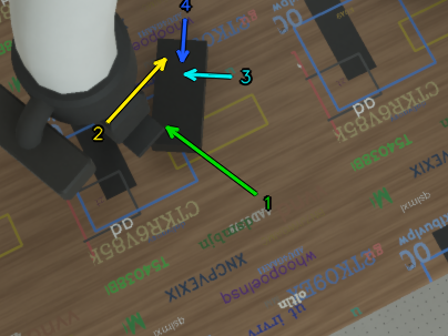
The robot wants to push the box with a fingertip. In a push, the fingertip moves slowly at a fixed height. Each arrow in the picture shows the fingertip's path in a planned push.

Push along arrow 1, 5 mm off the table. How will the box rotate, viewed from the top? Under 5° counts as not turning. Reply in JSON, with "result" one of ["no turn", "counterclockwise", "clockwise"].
{"result": "clockwise"}
